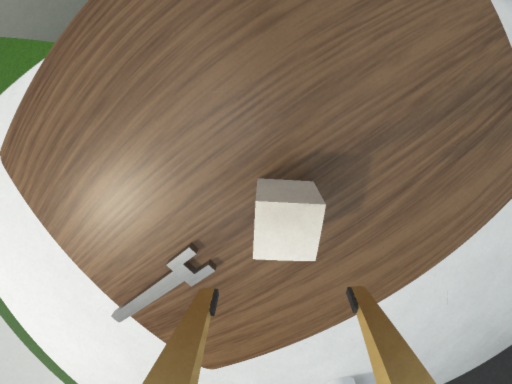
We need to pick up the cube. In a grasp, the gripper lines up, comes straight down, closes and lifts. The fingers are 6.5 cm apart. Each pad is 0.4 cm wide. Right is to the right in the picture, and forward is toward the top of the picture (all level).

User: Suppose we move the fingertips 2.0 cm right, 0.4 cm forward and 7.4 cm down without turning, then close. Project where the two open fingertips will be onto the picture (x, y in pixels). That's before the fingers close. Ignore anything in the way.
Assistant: (261, 218) and (346, 217)

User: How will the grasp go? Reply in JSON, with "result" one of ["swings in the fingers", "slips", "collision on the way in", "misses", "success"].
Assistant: {"result": "collision on the way in"}
